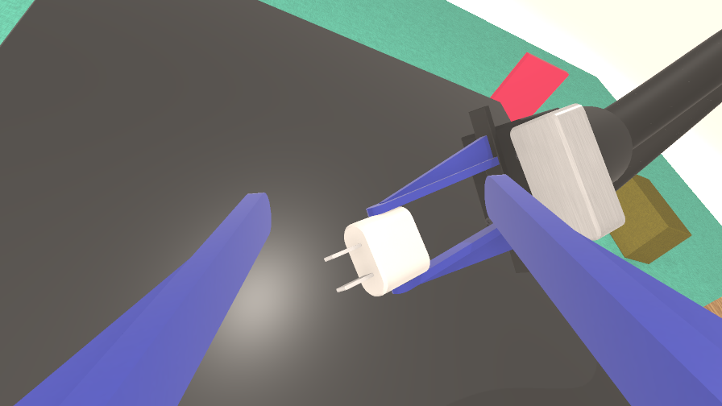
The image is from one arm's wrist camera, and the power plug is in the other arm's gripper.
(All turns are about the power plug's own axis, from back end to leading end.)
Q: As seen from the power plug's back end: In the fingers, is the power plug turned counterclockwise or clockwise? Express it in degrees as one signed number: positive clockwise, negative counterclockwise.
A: 9
